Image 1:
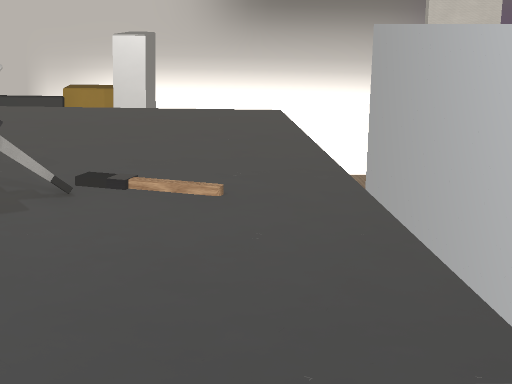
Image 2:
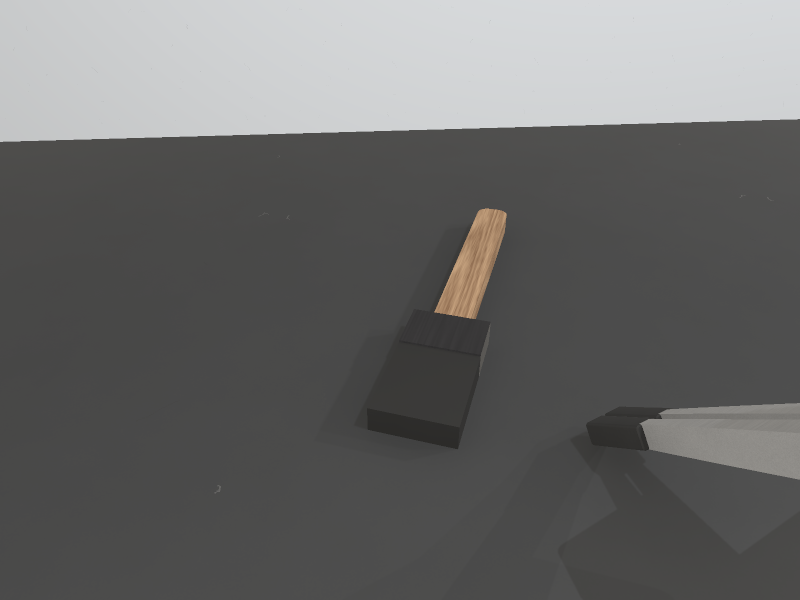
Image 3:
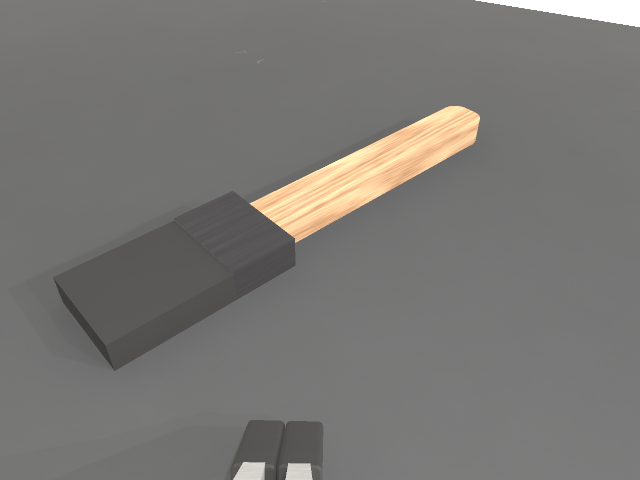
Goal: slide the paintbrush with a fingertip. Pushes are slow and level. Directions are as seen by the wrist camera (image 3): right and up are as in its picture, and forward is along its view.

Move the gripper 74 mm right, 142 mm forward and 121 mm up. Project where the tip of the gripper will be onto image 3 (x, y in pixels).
[448, 101]

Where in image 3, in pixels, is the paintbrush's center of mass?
[283, 217]

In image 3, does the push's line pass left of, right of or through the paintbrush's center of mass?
Right of it

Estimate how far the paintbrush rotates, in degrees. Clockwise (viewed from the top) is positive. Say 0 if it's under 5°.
-12

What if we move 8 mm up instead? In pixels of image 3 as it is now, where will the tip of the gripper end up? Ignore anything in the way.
[285, 408]

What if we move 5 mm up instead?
[285, 419]
